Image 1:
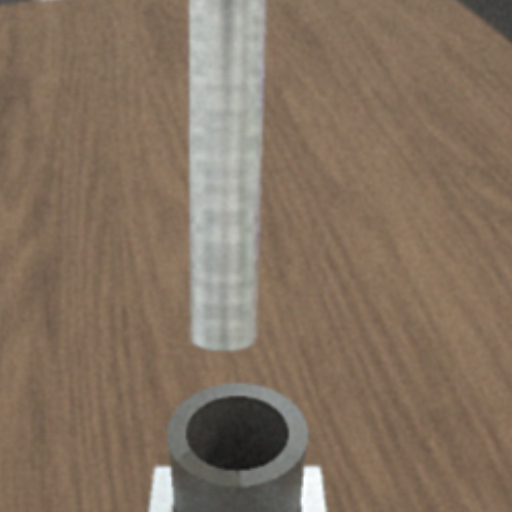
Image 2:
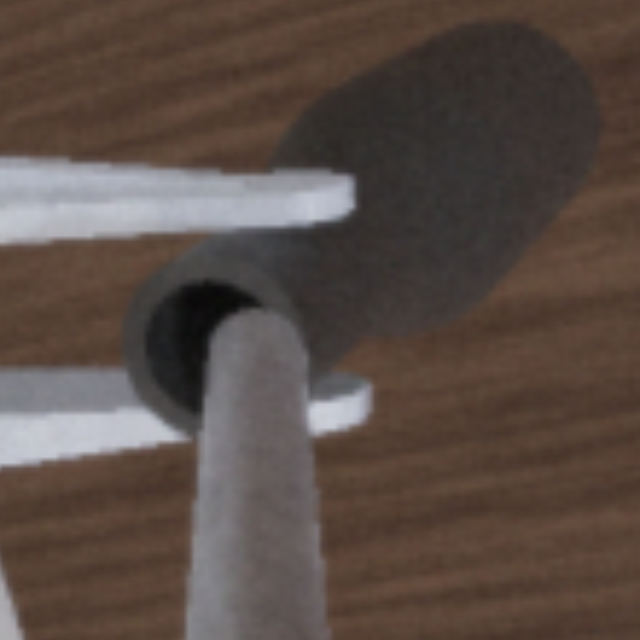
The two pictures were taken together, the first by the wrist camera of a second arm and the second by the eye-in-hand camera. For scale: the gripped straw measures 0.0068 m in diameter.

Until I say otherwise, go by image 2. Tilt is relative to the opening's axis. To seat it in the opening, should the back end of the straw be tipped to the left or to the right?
left
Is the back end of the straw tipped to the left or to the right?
right
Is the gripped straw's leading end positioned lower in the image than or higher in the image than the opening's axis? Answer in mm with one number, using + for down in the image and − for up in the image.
-2
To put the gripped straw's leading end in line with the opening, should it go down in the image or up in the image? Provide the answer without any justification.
Down
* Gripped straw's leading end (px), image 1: [223, 337]
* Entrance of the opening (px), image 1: [237, 431]
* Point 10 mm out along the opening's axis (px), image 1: [237, 358]
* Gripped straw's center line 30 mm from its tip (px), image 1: [227, 36]
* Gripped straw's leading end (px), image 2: [256, 355]
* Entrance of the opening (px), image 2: [213, 350]
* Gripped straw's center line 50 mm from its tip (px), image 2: [256, 607]
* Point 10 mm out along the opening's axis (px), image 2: [170, 384]
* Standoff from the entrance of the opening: 8 mm
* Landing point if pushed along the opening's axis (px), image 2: [286, 329]
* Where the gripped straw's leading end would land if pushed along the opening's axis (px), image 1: [224, 392]
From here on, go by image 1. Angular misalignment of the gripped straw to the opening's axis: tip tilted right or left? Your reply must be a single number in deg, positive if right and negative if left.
-1
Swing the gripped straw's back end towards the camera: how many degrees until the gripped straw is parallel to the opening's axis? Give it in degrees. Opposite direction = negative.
+16
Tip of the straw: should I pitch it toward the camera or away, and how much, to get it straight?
Away, 16°
